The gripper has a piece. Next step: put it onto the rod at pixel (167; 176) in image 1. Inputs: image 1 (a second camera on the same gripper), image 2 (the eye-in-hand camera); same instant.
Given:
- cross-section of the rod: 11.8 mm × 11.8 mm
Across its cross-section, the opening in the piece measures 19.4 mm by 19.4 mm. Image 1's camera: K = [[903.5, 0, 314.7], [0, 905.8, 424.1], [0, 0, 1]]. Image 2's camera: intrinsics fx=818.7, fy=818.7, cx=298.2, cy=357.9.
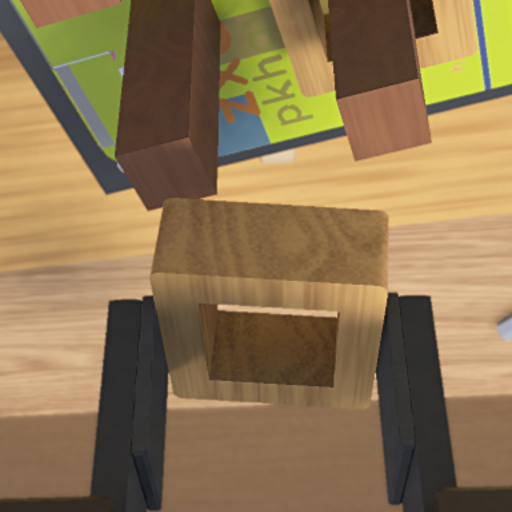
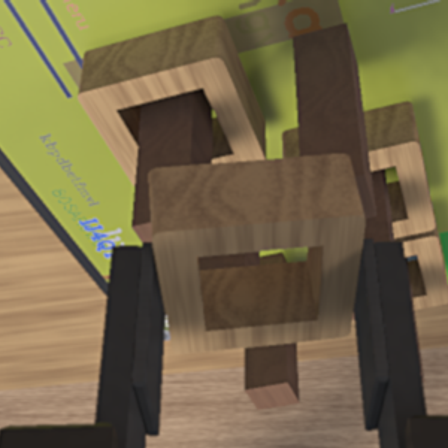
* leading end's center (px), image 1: [277, 275]
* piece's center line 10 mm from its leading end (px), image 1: [272, 328]
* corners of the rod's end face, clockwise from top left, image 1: [114, 156], [188, 137], [217, 194], [147, 211]
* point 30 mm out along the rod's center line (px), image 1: [157, 333]
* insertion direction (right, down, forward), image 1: [-0.04, -0.85, 0.52]
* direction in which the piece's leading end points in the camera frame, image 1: [0.05, -0.87, 0.50]
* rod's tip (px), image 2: [339, 202]
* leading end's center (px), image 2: [252, 229]
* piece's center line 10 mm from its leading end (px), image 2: [259, 274]
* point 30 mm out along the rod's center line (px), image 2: [352, 336]
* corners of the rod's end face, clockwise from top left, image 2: [301, 188], [364, 174], [376, 216], [317, 229]
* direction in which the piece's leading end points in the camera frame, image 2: [-0.14, -0.83, 0.54]
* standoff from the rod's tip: 13.0 mm
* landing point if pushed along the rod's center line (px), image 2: [251, 173]
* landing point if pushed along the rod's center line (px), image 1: [275, 213]
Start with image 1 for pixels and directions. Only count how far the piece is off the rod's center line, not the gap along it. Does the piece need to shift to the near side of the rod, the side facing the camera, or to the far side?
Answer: near
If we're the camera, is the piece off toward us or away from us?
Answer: away from us
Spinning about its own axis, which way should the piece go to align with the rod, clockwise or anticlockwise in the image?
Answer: It should go anticlockwise.
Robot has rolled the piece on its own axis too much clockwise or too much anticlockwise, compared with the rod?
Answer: clockwise
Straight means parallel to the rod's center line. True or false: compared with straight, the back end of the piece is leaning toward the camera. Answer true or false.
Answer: false
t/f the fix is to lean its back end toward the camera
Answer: true
